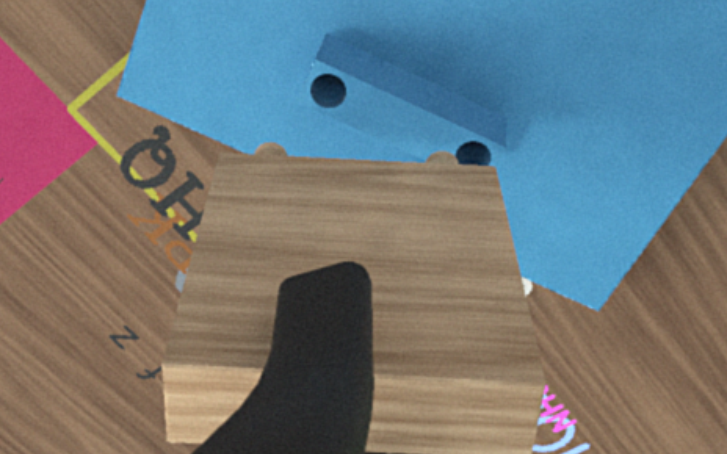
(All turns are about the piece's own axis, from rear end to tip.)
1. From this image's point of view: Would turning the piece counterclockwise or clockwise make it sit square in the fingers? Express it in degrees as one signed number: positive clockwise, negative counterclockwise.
-21.7
